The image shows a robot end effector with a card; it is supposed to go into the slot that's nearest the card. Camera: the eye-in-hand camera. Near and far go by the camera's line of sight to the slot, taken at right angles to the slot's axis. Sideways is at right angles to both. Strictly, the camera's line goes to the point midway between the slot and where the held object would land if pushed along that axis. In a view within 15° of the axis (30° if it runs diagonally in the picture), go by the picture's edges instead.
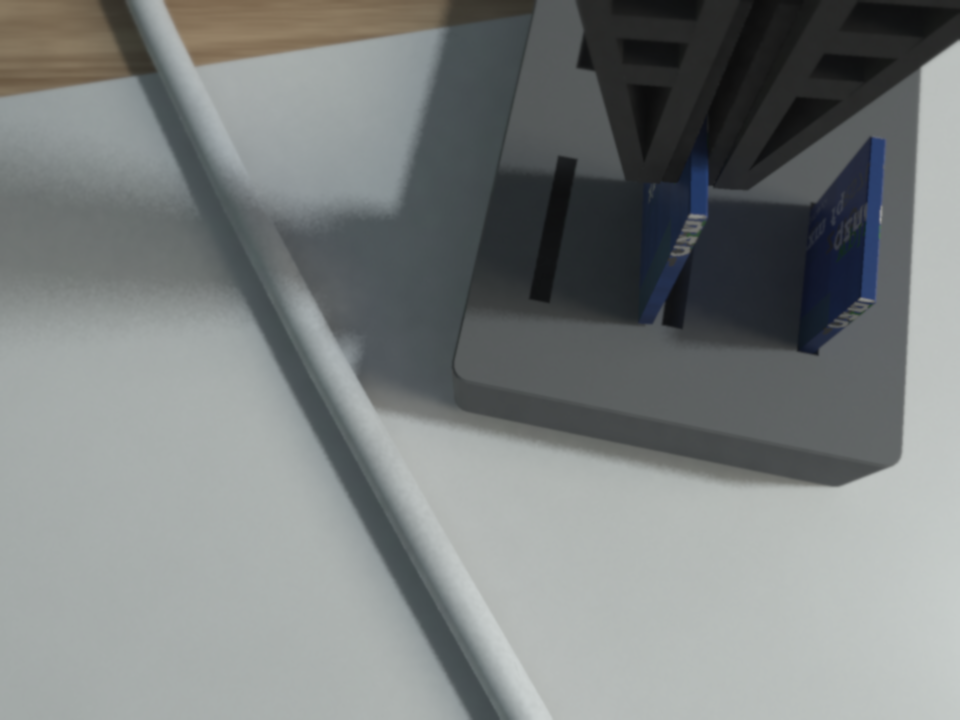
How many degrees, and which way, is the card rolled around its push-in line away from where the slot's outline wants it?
6° counterclockwise.
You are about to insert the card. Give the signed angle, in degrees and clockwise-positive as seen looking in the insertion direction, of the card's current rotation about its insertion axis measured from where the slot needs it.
-6°
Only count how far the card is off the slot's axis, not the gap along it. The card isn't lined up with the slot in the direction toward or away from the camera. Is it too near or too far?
Too near
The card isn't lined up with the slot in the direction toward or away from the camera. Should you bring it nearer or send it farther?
Farther
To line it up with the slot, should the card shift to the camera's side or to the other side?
the other side
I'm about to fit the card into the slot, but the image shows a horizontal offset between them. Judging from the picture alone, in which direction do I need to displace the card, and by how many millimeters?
Right, 4.7 mm.
